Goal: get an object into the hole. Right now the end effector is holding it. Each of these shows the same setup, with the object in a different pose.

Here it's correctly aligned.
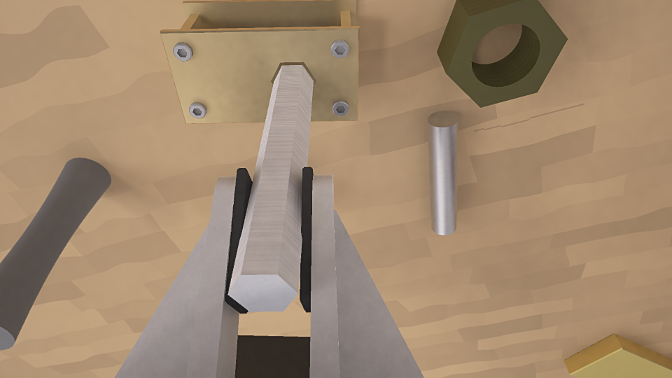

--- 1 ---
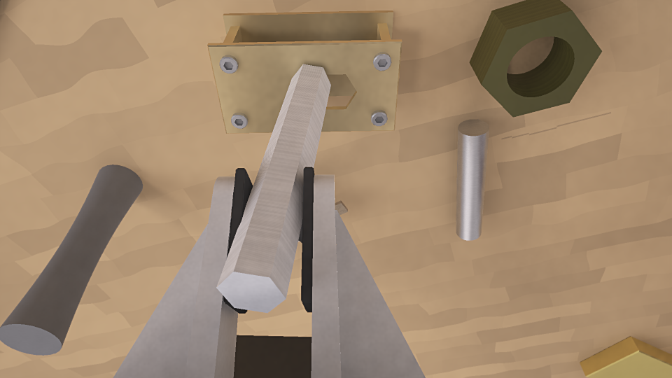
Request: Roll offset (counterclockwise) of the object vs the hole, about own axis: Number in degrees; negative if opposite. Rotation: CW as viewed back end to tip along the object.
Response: -9
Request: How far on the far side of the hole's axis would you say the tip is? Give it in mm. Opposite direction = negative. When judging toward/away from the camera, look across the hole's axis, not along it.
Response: -3.8
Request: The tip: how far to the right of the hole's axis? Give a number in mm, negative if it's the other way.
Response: -7.2
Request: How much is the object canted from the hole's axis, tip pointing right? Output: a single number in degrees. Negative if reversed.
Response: +6

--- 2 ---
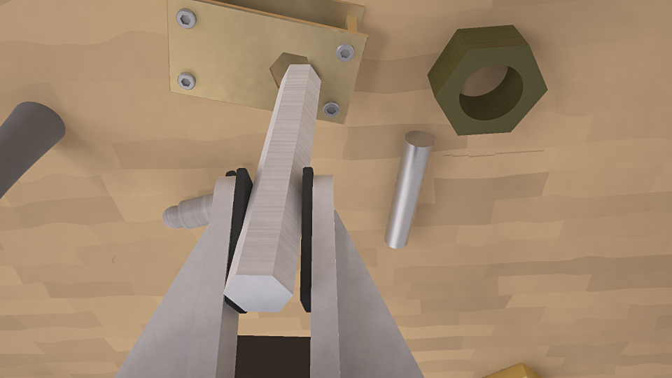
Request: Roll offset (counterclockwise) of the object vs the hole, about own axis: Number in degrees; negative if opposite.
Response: +13
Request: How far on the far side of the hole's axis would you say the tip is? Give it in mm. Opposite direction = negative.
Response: +1.2
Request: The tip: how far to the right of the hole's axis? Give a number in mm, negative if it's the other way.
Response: +3.1
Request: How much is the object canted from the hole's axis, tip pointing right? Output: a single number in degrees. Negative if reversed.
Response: +2

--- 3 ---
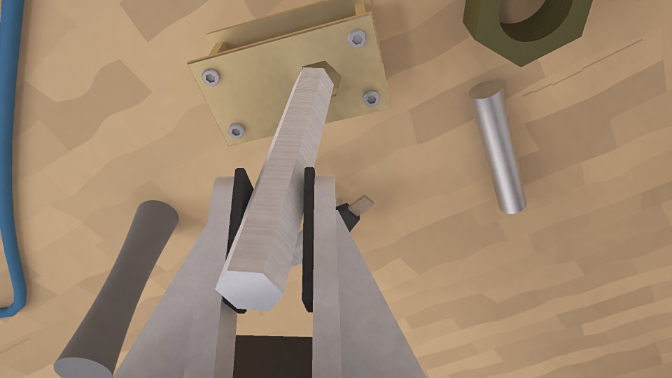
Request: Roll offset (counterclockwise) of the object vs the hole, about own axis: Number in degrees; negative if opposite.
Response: -14
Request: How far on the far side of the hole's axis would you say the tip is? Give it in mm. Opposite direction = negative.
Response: +0.5
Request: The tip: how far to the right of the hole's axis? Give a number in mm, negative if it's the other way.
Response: -1.5
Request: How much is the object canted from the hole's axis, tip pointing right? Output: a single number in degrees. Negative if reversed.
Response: +6

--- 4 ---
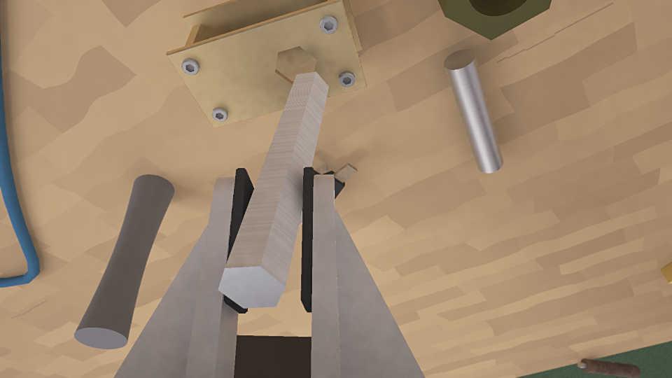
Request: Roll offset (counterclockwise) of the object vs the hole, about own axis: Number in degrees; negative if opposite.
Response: -7
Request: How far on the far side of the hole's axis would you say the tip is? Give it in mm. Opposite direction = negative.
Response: +2.3
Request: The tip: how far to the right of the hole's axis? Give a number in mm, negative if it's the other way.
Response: +4.6
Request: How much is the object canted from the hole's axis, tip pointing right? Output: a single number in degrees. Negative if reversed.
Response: +7

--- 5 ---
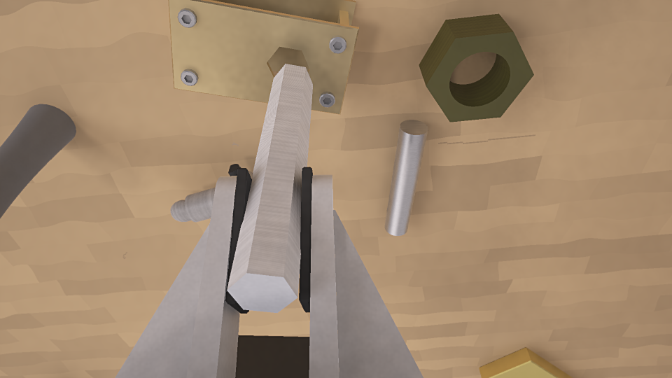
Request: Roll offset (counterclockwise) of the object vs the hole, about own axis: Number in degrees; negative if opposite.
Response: 0
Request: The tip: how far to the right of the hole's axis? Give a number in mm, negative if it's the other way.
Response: +2.2
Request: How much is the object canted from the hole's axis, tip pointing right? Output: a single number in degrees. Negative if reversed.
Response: 0

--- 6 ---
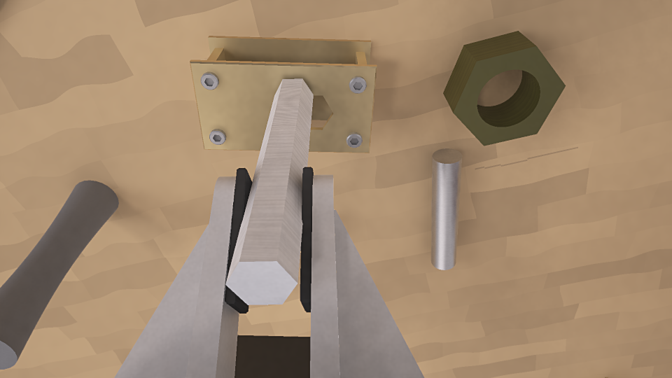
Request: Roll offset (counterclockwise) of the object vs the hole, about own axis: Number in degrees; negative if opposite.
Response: +3
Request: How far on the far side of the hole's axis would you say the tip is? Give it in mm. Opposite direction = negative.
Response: -5.9
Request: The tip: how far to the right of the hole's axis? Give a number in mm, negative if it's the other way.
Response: -6.2
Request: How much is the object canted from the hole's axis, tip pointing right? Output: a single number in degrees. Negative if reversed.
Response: 0
